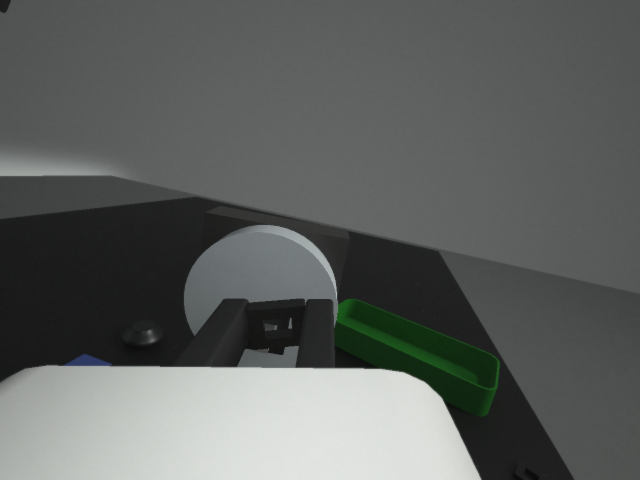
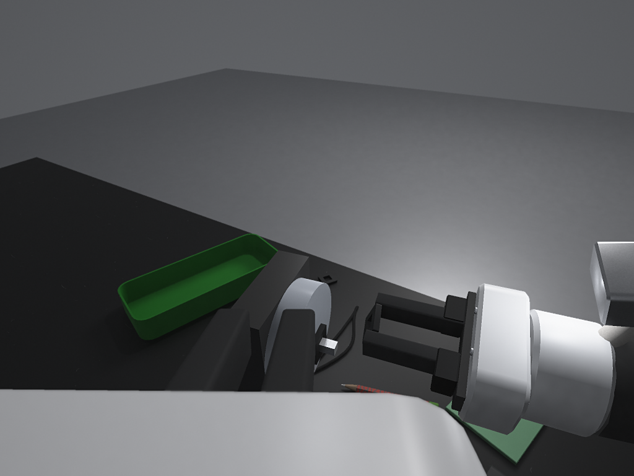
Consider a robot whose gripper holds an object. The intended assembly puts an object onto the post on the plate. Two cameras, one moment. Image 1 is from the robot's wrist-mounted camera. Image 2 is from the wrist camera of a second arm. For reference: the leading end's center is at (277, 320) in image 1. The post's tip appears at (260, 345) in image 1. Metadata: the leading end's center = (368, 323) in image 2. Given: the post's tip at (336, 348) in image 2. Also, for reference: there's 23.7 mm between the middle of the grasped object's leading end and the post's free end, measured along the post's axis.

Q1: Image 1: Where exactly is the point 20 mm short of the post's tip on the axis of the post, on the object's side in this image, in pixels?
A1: (252, 368)
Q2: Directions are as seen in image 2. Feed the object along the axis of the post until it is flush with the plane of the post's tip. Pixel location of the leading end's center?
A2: (339, 315)
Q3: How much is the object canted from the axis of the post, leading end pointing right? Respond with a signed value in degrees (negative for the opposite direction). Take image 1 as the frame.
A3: -15
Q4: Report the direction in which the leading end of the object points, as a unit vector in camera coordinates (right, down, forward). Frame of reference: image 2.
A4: [-0.95, -0.32, -0.04]
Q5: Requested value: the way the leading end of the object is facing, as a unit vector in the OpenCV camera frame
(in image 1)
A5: [-0.12, -0.54, 0.83]
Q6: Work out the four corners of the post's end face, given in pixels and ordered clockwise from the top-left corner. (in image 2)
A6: (337, 341), (337, 348), (334, 356), (334, 349)
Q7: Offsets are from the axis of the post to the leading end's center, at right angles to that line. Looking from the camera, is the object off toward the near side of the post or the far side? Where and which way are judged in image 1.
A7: Near side
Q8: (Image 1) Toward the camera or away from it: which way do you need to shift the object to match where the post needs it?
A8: Away
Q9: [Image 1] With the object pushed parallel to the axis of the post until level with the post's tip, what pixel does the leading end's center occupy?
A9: (285, 298)
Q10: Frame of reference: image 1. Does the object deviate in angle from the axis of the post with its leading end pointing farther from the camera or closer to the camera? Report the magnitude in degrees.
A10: Closer, 16°
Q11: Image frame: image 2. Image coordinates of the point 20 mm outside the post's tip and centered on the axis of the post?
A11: (359, 355)
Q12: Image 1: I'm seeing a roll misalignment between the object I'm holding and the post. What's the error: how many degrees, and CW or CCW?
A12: 11° CCW
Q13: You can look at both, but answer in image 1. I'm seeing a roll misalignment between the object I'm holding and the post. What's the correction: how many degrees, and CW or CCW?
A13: 11° CW
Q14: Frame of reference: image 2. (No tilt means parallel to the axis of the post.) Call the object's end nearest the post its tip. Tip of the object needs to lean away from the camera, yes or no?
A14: Yes
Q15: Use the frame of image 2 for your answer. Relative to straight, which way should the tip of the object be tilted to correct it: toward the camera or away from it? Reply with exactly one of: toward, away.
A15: away
